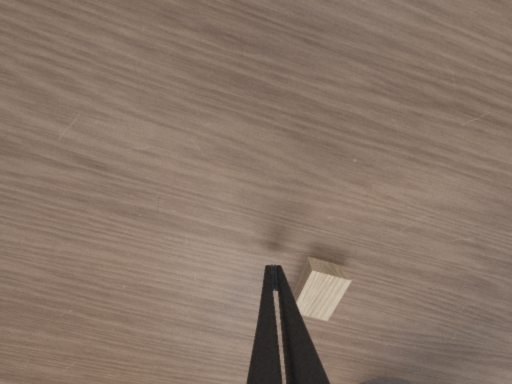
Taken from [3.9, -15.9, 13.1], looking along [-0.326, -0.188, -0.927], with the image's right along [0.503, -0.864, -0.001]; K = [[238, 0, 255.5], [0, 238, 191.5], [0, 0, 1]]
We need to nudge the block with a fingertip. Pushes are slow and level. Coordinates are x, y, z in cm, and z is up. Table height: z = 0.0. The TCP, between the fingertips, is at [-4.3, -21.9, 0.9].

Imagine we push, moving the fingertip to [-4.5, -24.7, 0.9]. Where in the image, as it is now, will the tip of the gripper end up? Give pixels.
[306, 286]

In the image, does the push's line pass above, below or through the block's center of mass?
Through it

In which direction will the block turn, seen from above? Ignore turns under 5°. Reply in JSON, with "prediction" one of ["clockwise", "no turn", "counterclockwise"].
{"prediction": "no turn"}
